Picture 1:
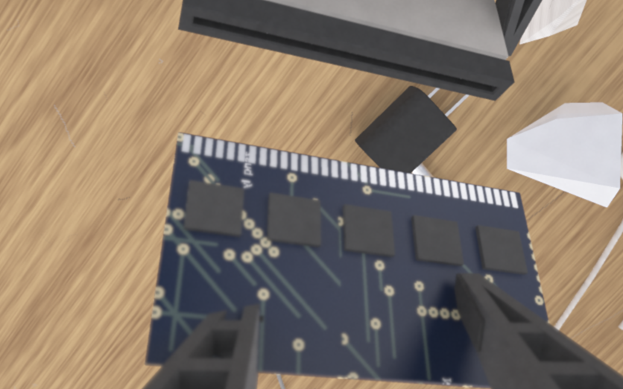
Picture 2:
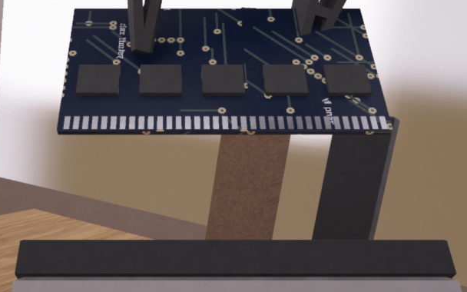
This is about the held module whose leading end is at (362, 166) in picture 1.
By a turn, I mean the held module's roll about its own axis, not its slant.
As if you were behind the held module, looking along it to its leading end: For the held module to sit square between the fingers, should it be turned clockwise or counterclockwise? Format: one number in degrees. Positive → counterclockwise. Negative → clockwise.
+18

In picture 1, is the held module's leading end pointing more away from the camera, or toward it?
away
